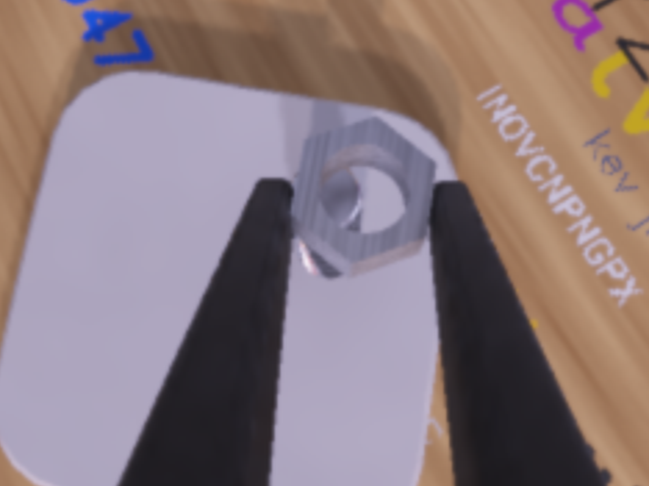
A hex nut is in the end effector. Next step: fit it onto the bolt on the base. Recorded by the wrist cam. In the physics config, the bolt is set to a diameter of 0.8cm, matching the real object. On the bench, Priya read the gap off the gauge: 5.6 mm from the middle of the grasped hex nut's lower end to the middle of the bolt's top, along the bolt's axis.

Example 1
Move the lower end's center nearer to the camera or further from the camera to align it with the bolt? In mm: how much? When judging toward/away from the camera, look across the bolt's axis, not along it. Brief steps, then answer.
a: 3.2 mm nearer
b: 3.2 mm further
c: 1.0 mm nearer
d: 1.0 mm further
Lower end at (360, 207), bolt at (324, 194)
Gap along the axis ≈ 5.6 mm
Pushed straight on, it lands at (360, 222)
Its miss has a component of 29.3 px nearer to the camera
Scale that way ≈ 9.21 px/mm
Offset = 29.3 / 9.21 = 3.2 mm
Final answer: b
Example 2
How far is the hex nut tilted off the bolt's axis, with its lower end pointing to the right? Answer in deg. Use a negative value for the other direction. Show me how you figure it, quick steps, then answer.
Lower end at (360, 207)
10 mm back along its center line: (366, 177)
If it were straight, that would be at (361, 177)
The difference has a component of 5.1 px to the right
At about 10.95 px/mm, that's 5.1 / 10.95 = 0.5 mm
Its top leans asin(0.5 / 10) = 3° that way, so its lower end points to the left
Final answer: -3
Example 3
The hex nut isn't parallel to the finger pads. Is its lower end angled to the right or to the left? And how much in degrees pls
Left, 3°
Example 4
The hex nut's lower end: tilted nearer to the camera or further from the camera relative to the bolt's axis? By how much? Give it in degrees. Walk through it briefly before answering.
If it were straight, the hex nut would be seen about 16° from end-on
It's seen about 16° from end-on
Its top leans 16 - 16 = 0°
Final answer: 0°
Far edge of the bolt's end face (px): (323, 160)
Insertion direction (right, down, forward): [-0.12, 0.43, 0.90]
